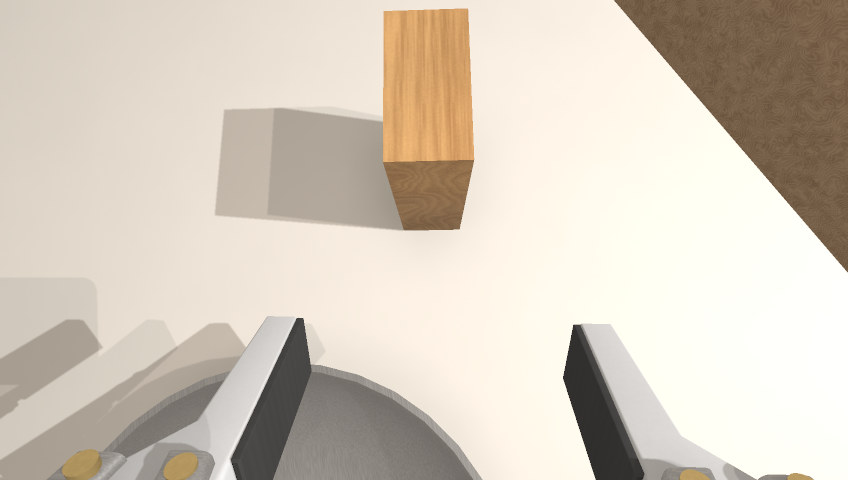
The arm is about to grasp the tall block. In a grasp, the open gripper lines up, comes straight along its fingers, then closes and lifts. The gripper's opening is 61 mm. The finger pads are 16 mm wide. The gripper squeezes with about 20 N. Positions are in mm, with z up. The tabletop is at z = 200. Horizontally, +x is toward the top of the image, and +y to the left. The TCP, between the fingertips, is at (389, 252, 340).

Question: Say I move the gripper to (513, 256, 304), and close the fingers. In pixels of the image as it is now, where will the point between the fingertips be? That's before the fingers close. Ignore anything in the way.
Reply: (424, 4)

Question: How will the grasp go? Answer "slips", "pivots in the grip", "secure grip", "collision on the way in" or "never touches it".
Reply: secure grip

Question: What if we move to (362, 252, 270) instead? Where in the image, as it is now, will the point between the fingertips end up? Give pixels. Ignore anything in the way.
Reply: (437, 416)

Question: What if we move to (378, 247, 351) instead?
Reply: (465, 406)

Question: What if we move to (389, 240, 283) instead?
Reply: (472, 344)
